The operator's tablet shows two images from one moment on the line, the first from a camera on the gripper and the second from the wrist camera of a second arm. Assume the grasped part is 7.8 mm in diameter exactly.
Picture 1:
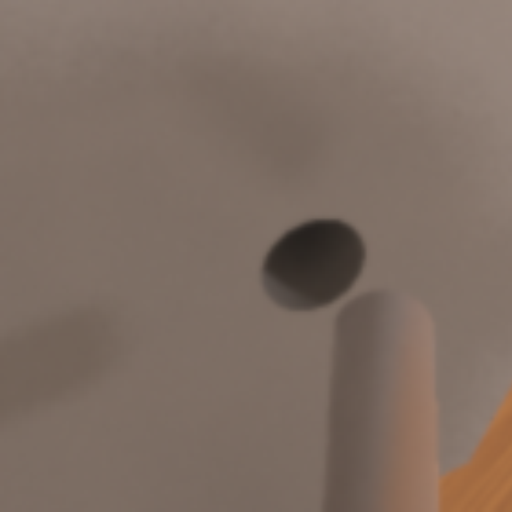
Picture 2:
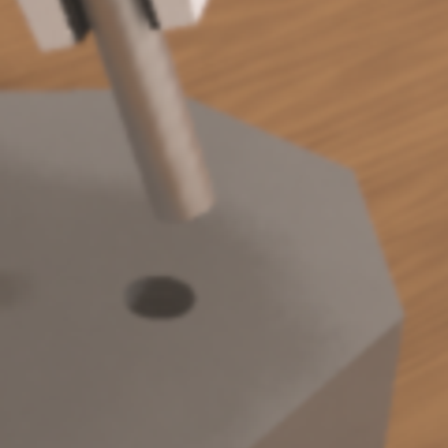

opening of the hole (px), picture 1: (313, 265)
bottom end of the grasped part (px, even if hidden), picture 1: (383, 328)
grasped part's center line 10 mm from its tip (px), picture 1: (382, 426)
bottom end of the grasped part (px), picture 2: (185, 208)
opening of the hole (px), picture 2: (159, 297)
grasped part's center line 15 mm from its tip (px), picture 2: (150, 100)
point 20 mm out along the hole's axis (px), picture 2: (164, 161)
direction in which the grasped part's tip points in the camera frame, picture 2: [0.26, 0.81, 0.52]
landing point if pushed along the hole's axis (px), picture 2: (181, 286)
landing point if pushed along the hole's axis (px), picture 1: (339, 231)

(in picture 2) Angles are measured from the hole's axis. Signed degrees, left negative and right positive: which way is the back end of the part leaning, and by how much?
-18°

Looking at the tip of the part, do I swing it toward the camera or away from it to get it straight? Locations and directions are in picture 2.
Away

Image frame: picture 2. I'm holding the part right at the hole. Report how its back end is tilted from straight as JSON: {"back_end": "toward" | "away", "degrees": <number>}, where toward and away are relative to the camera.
{"back_end": "away", "degrees": 4}

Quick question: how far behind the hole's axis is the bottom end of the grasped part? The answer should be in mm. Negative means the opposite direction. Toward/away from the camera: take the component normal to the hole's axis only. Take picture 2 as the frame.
2.4

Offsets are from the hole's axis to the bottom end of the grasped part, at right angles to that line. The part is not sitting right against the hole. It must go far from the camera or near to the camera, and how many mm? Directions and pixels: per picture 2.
Near to the camera, by 2.4 mm.

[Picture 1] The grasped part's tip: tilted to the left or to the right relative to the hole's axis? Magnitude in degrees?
17° right

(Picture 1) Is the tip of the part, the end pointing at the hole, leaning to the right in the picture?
Yes
